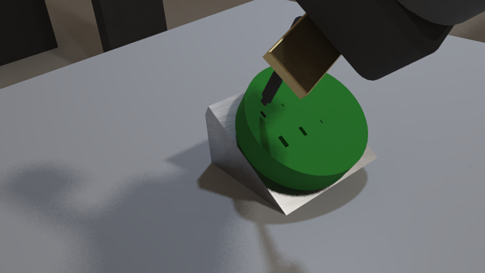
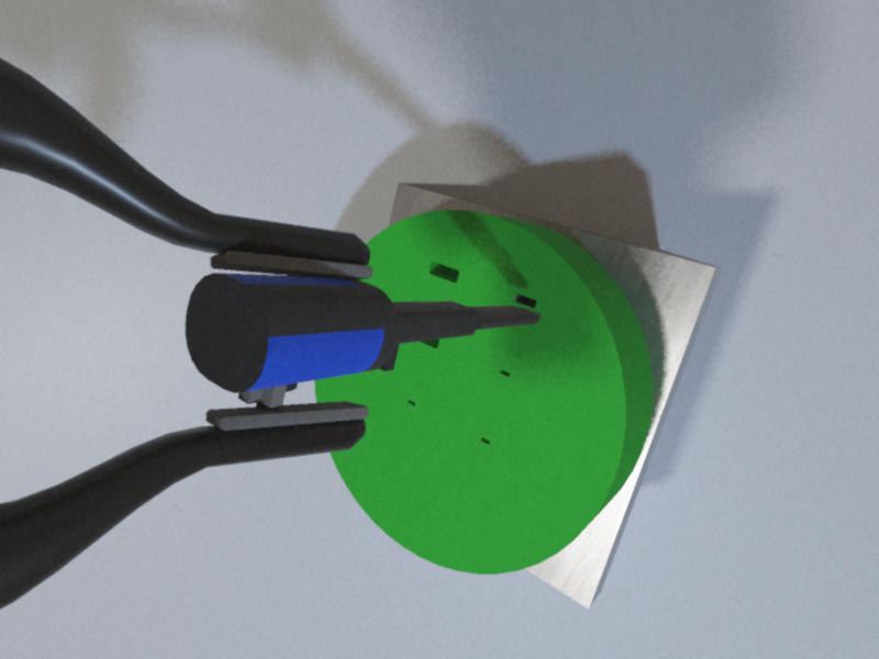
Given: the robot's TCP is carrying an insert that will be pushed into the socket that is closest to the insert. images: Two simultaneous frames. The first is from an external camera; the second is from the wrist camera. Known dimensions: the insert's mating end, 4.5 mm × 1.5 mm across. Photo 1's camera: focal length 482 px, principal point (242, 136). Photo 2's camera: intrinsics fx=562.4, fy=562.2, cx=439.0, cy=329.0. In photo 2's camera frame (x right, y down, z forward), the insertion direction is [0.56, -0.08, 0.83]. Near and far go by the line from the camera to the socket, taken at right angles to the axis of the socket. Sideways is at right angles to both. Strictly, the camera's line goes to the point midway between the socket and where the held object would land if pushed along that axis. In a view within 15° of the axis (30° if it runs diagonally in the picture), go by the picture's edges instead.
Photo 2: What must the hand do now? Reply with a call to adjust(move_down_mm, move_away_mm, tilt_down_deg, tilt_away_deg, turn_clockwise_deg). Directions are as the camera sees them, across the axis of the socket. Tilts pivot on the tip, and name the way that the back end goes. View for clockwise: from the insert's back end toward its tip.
adjust(-2.8, 3.6, 2, 0, 1)

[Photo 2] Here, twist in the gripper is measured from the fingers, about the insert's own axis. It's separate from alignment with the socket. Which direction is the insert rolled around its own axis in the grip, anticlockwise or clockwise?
Clockwise
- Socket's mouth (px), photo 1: (263, 114)
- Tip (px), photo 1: (263, 103)
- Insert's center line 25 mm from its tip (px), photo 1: (276, 79)
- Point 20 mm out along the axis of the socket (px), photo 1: (273, 96)
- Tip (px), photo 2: (531, 314)
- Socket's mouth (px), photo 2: (525, 301)
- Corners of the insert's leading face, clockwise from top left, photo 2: (522, 307), (542, 313), (540, 320), (520, 314)
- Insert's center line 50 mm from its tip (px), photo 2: (368, 323)
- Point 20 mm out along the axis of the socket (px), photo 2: (479, 304)
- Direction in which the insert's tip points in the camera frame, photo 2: [0.55, -0.05, 0.83]
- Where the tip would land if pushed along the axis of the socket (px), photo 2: (542, 312)
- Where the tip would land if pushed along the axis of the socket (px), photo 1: (260, 108)

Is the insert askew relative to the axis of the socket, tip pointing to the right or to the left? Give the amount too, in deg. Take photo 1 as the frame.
Right, 0.6°
